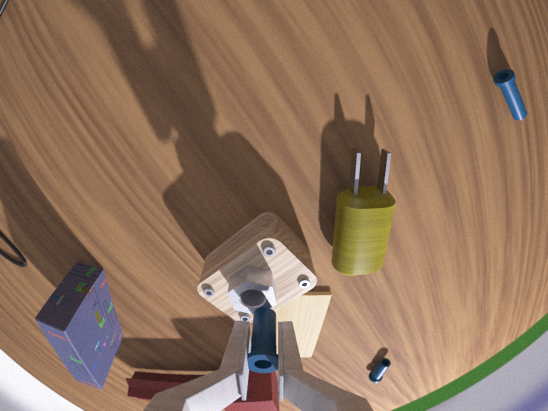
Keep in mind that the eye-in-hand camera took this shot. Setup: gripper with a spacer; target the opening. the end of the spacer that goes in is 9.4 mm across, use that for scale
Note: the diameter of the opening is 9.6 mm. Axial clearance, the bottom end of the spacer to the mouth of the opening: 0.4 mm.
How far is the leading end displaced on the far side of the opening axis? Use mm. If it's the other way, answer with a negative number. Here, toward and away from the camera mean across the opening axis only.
9.2
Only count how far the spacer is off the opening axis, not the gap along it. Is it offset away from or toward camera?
Away
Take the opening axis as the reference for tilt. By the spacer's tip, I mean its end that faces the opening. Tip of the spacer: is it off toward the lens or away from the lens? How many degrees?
Away from the lens, 2.2°
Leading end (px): [264, 315]
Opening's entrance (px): [252, 299]
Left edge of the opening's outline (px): [240, 298]
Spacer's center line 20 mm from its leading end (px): [263, 354]
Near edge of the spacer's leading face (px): [265, 307]
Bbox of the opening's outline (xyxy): [240, 290, 264, 307]
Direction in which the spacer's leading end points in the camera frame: [0.00, -0.40, 0.91]
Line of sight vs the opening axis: 46.4°
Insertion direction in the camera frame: [-0.04, -0.44, 0.90]
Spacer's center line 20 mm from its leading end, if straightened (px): [265, 355]
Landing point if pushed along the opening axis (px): [264, 314]
